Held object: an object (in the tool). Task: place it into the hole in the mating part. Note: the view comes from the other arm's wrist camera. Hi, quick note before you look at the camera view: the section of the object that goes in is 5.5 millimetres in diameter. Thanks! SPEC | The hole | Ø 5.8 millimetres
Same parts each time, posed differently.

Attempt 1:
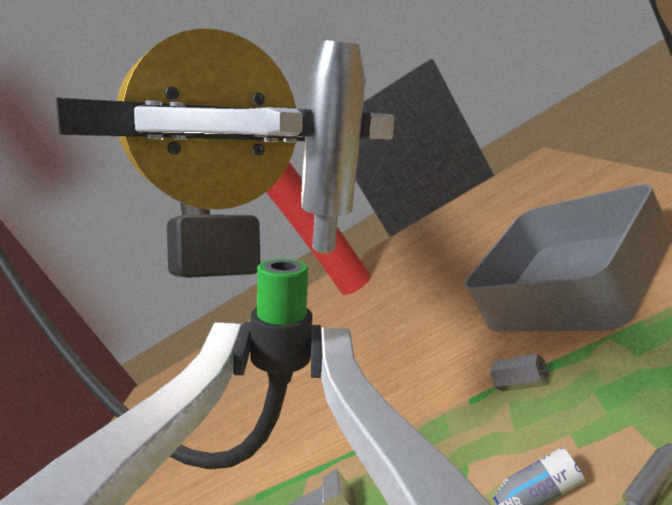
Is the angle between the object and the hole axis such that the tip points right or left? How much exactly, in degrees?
Left, 1°
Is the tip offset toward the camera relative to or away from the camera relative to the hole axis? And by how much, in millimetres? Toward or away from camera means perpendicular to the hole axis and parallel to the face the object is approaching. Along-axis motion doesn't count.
Away, 6.5 mm
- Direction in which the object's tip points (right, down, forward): [-0.08, 0.92, 0.39]

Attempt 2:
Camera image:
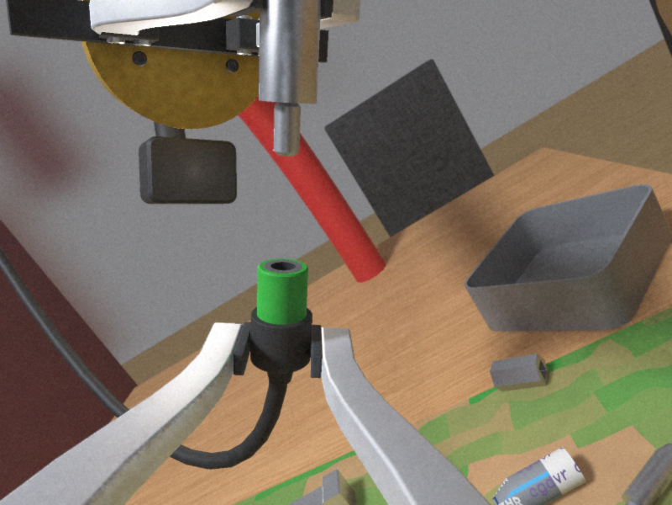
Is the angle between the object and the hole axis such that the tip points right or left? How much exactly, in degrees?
0°
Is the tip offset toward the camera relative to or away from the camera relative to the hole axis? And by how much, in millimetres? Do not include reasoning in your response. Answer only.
0.0 mm
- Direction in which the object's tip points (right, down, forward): [-0.06, 0.95, 0.31]

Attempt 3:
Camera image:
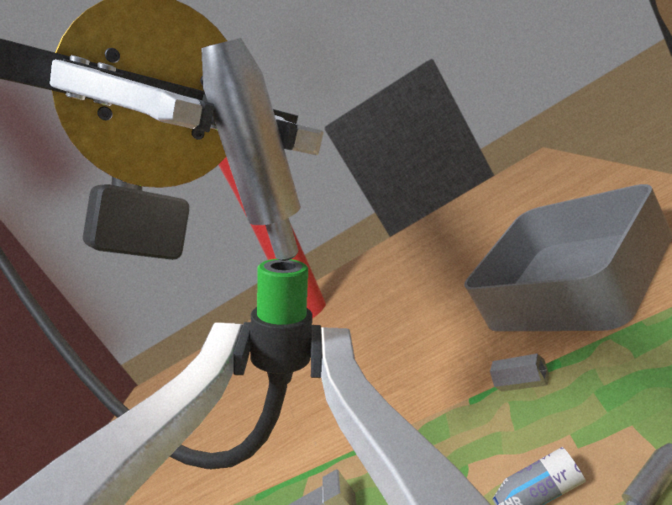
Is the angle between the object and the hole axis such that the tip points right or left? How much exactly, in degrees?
Right, 17°
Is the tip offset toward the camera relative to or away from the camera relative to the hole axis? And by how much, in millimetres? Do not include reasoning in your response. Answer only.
Away, 0.6 mm
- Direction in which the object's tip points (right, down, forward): [0.23, 0.88, 0.42]

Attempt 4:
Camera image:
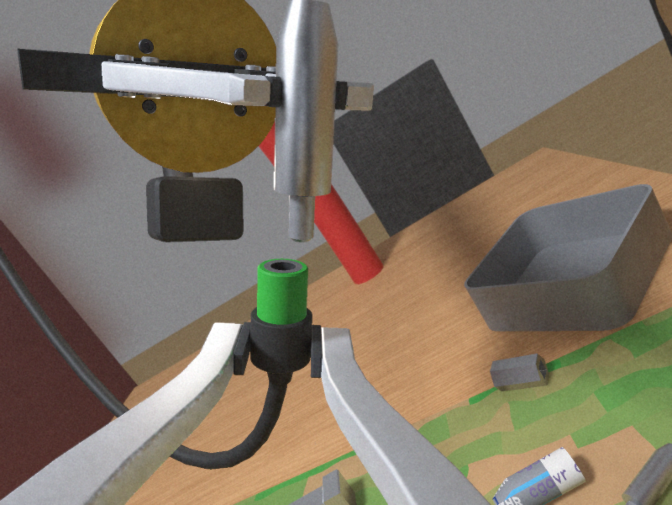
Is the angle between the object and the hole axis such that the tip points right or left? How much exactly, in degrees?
0°
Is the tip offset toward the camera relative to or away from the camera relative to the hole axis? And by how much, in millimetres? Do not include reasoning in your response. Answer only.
Toward, 4.2 mm
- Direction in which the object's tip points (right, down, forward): [-0.05, 0.95, 0.31]

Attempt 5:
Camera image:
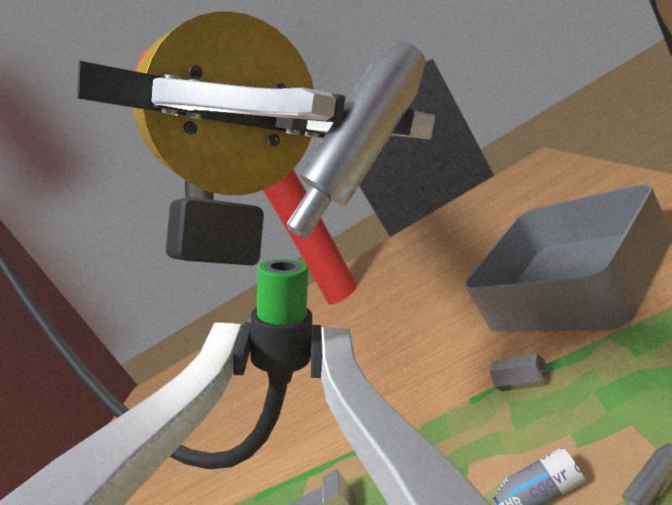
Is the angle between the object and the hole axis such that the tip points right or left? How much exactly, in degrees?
Left, 30°
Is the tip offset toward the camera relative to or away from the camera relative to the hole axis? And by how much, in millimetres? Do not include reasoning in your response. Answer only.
Toward, 5.3 mm
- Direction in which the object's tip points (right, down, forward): [-0.53, 0.85, -0.04]
